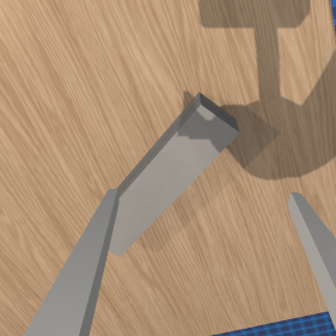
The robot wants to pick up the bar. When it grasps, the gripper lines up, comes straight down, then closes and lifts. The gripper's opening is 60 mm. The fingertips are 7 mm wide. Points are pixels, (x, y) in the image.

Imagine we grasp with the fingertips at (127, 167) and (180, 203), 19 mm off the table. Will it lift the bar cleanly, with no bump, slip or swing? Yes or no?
Yes
